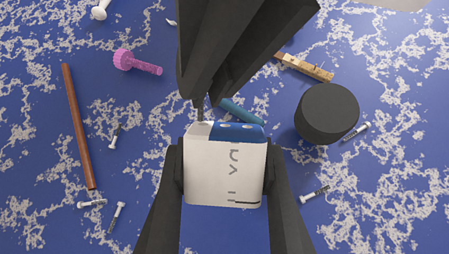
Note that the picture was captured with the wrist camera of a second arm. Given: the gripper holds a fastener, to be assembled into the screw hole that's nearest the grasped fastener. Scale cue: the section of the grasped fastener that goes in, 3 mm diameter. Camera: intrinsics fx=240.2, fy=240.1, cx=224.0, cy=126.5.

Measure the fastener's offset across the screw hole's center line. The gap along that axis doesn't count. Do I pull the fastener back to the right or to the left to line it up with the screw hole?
right
